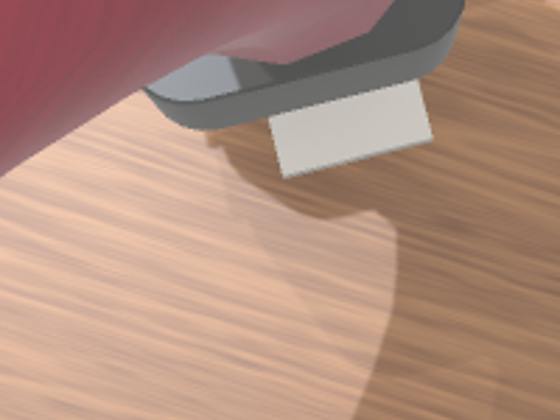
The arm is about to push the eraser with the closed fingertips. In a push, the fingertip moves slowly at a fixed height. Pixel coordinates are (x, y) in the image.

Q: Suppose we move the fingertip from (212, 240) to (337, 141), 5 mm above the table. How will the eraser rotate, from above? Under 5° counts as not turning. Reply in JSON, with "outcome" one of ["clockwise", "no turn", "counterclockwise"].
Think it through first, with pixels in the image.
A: In the image, it goes mostly right.
The center of mass is at (350, 128).
The push's line passes through the center of mass.
Pushing right, through the center of mass, slides it with almost no turn.
Answer: {"outcome": "no turn"}
